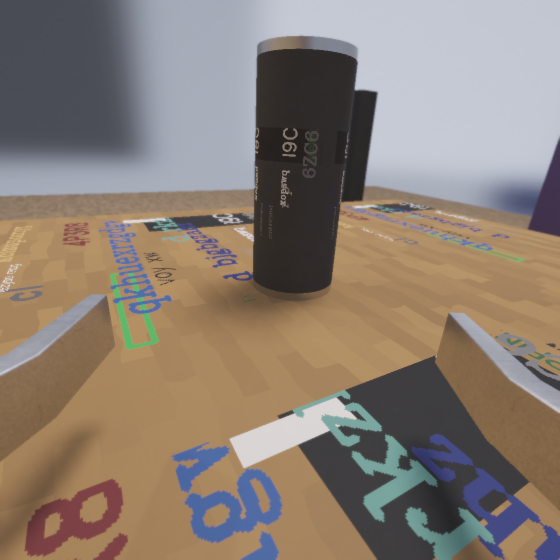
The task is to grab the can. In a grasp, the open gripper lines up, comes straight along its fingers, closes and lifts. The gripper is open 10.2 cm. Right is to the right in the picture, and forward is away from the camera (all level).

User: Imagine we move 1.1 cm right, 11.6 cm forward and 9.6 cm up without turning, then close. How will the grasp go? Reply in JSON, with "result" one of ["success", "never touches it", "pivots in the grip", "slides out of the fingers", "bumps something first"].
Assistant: {"result": "success"}
